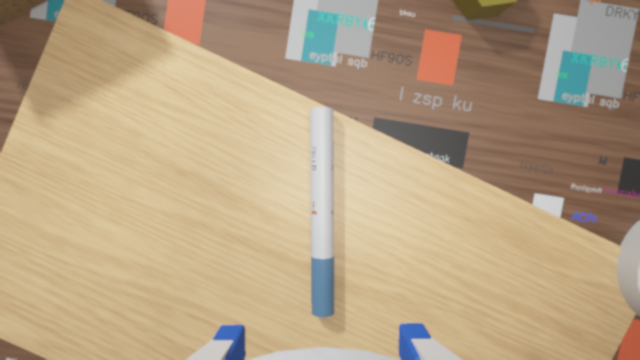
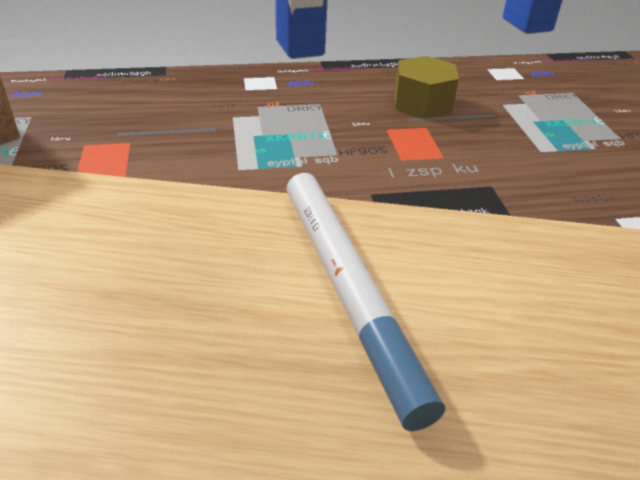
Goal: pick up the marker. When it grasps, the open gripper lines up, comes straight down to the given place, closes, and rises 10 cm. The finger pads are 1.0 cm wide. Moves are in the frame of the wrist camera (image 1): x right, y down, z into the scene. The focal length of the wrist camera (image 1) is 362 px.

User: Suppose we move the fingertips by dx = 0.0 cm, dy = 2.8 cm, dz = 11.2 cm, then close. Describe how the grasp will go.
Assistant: It slips out of the fingers as they lift.

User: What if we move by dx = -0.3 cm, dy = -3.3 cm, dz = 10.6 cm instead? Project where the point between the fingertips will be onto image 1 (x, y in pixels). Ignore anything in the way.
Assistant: (317, 219)

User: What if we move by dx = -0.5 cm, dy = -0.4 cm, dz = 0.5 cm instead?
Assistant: (308, 323)

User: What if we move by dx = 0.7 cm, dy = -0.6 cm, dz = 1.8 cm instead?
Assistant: (337, 308)
